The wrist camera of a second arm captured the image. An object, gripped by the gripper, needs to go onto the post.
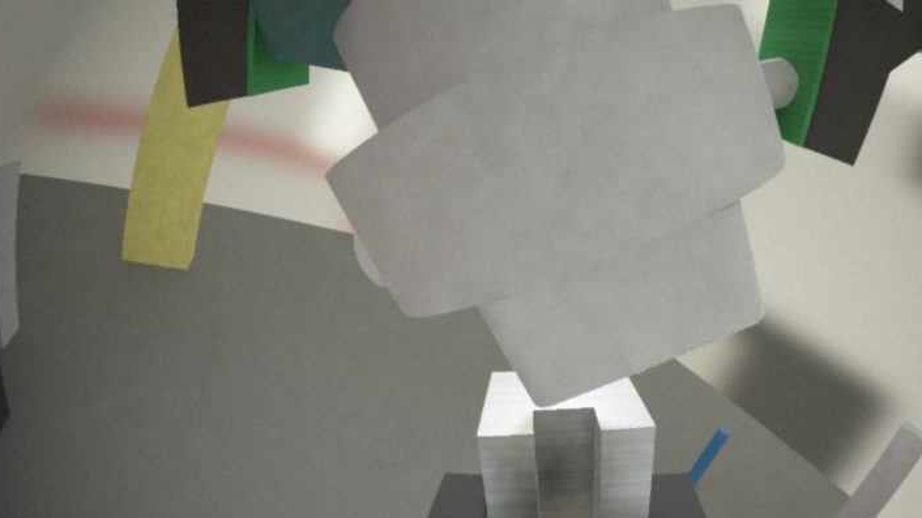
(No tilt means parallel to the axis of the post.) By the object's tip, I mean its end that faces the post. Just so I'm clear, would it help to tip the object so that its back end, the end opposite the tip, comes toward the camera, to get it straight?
No
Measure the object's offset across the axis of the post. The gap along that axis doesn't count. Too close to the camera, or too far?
Too close.
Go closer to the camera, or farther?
Farther.
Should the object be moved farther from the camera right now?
Yes
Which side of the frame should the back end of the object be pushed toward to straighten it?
Right
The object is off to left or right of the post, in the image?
Right
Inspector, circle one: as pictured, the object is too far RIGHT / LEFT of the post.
Right
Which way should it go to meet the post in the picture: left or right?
Left
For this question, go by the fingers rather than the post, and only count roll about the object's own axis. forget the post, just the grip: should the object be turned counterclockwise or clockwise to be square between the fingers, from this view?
counterclockwise
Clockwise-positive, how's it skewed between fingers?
+2.1°
